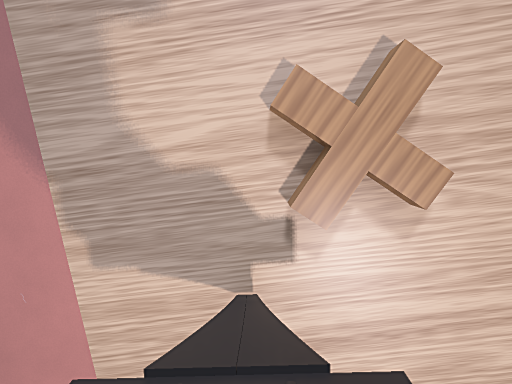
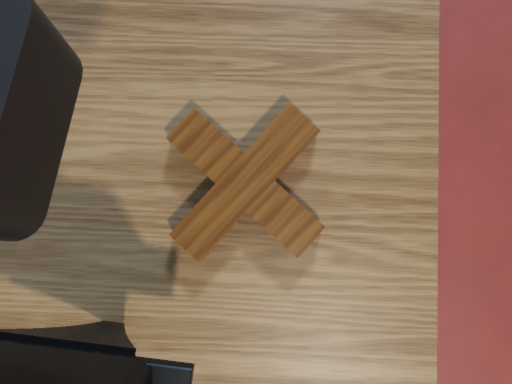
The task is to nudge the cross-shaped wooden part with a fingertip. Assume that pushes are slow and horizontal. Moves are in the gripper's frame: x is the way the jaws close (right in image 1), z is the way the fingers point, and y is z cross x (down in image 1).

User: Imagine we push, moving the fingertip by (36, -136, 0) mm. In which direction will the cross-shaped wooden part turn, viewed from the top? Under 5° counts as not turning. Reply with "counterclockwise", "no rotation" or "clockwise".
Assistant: clockwise
